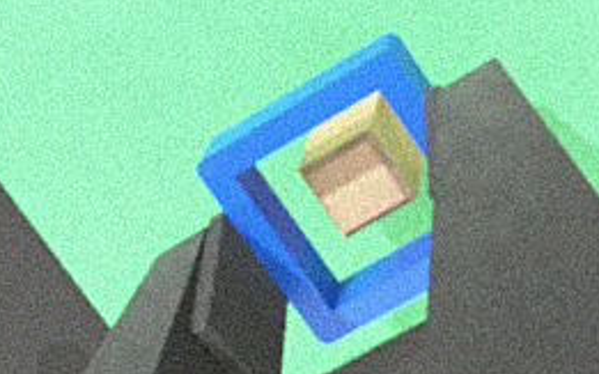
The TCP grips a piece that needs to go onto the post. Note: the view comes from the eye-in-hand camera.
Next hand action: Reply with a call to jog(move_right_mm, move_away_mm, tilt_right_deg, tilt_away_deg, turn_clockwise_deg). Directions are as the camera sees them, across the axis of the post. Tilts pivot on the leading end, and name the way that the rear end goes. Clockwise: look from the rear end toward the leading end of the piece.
jog(-0.3, 1.6, 0, 0, 0)
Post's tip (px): (356, 187)
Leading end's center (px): (361, 177)
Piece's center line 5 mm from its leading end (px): (357, 194)
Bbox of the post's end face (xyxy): [306, 141, 405, 232]
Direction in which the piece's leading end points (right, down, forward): [0.10, -0.31, 0.95]
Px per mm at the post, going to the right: 8.7
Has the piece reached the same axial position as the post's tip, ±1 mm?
Yes
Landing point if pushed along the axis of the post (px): (362, 176)
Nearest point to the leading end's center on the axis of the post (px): (355, 188)
